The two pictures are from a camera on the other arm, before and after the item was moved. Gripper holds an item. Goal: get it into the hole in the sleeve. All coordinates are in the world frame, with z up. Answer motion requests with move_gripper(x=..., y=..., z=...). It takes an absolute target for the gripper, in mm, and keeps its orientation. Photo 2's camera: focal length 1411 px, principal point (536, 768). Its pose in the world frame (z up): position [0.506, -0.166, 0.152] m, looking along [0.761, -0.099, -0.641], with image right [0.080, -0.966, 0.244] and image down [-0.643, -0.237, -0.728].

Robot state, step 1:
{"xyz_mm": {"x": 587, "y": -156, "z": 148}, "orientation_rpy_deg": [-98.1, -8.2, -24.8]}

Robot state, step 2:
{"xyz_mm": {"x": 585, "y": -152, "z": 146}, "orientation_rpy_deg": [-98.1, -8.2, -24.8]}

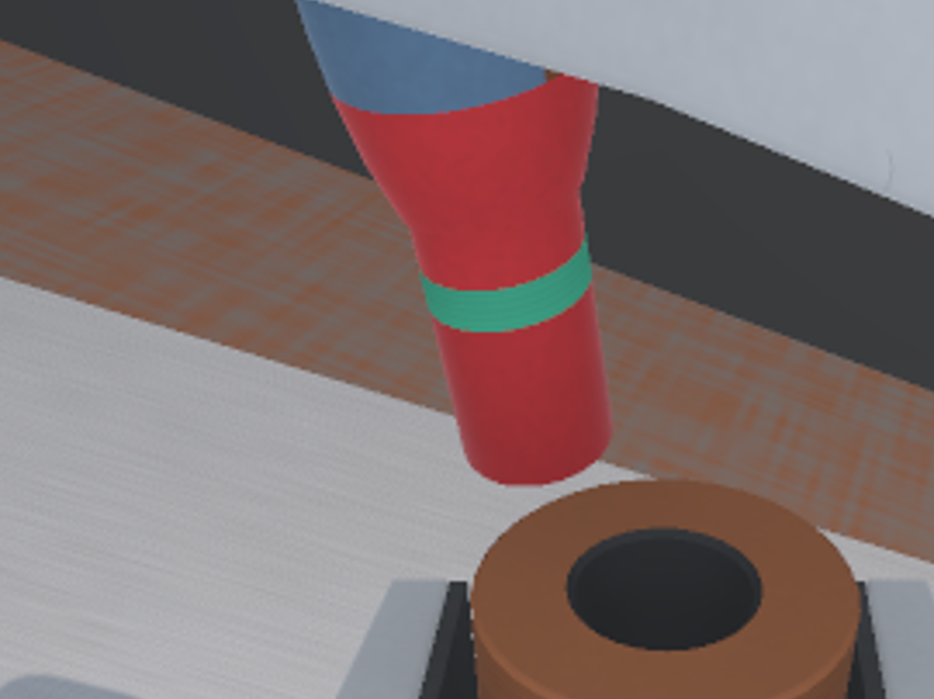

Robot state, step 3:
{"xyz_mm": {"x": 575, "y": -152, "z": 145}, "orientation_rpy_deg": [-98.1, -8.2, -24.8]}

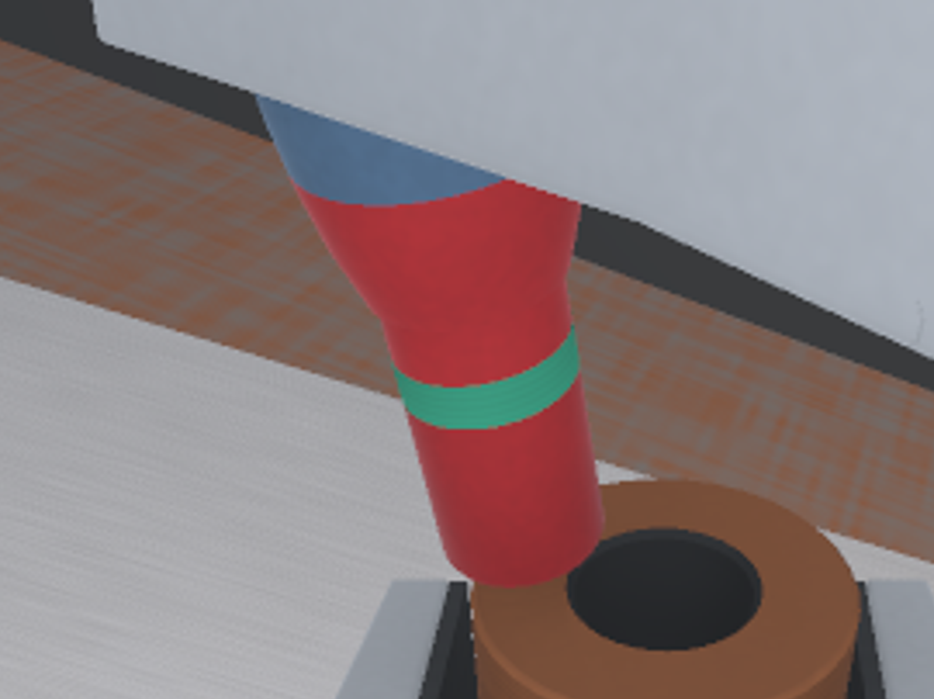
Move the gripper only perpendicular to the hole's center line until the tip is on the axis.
move_gripper(x=571, y=-160, z=147)
